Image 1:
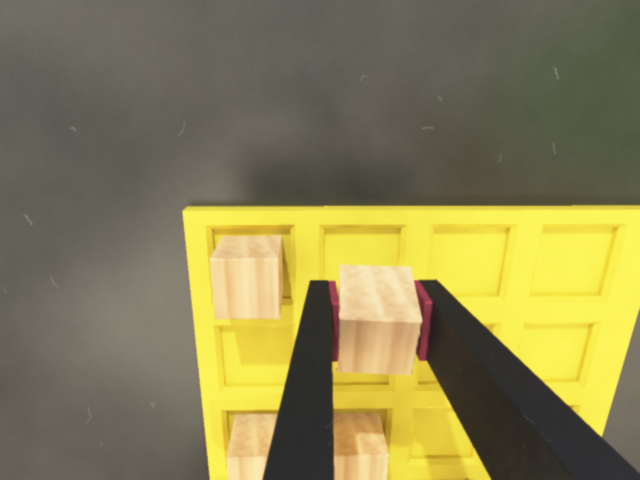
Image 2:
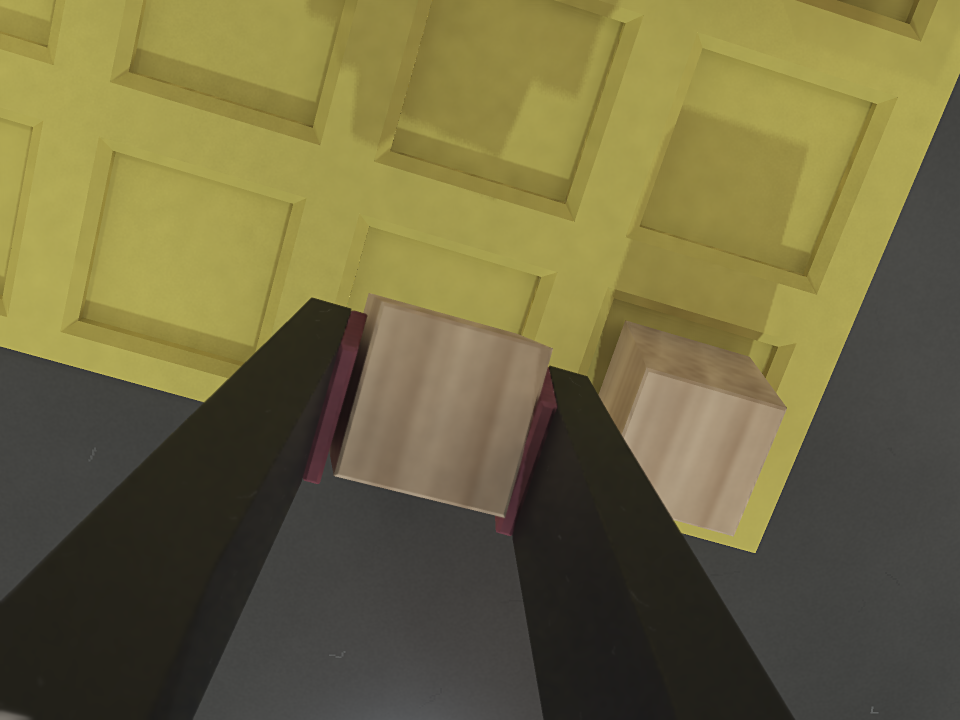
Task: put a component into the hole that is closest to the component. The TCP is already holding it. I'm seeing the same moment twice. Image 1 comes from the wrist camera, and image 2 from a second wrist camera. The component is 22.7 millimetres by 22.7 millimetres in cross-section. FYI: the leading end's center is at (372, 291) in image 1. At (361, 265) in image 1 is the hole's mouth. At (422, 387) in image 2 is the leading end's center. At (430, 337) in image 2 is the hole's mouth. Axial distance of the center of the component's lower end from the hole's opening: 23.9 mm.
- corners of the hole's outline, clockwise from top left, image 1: (324, 229), (402, 229), (396, 299), (323, 300)
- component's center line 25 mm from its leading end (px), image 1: (377, 347)
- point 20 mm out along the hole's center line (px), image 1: (369, 287)
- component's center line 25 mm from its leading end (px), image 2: (444, 411)
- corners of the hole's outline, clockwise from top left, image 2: (368, 228), (542, 280), (489, 439), (322, 393)
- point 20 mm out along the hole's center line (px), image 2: (426, 377)
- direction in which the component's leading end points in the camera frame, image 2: [-0.16, -0.10, 0.98]
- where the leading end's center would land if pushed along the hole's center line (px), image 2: (427, 338)
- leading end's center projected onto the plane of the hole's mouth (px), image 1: (362, 265)
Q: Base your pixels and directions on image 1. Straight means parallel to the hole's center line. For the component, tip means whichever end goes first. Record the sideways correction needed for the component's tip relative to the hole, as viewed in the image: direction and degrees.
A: Left, 9°
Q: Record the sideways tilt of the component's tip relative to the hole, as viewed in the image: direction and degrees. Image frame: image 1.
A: Right, 9°
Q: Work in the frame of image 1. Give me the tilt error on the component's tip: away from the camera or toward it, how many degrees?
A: Toward the camera, 12°
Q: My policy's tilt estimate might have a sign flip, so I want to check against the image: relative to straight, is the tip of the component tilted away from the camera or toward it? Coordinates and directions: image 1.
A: The tip is tilted toward the camera.
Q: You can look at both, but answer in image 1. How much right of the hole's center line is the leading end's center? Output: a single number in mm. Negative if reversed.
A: 1
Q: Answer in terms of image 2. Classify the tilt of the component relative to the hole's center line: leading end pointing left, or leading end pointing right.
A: left
